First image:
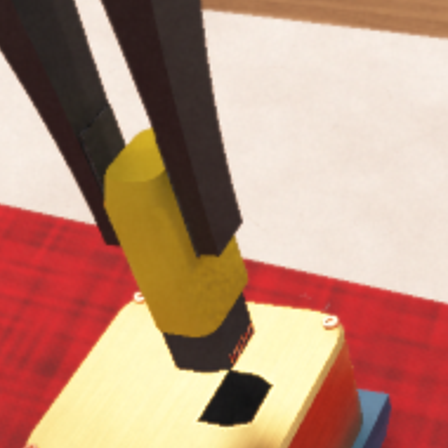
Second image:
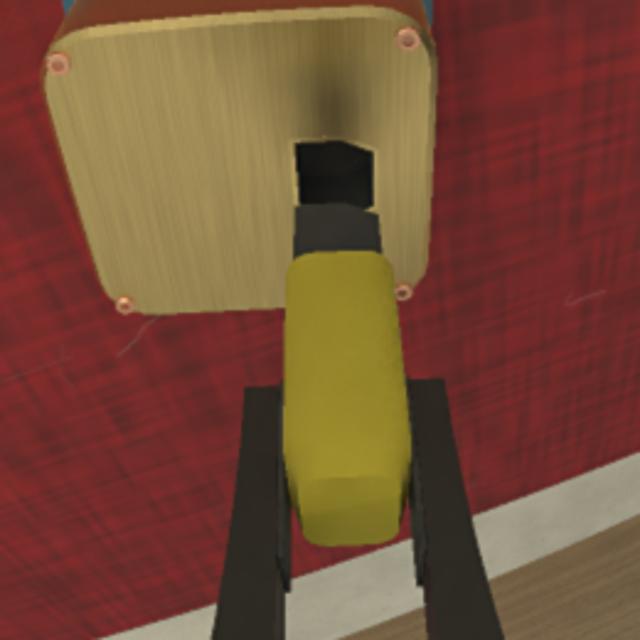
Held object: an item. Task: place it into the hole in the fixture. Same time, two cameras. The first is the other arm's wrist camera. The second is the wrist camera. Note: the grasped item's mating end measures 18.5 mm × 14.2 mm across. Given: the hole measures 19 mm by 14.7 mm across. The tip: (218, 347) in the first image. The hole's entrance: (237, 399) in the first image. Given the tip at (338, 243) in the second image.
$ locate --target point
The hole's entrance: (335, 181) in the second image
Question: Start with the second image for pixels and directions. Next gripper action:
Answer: It's lined up and straight, so push it straight in.
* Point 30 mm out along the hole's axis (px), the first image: (205, 311)
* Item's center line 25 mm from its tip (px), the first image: (189, 266)
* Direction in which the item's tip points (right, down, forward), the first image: [0.25, 0.63, 0.73]
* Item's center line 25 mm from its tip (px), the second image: (342, 350)
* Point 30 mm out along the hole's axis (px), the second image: (340, 290)
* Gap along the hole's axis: 18 mm
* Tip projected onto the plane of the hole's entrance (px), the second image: (335, 180)
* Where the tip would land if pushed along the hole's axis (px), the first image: (237, 398)
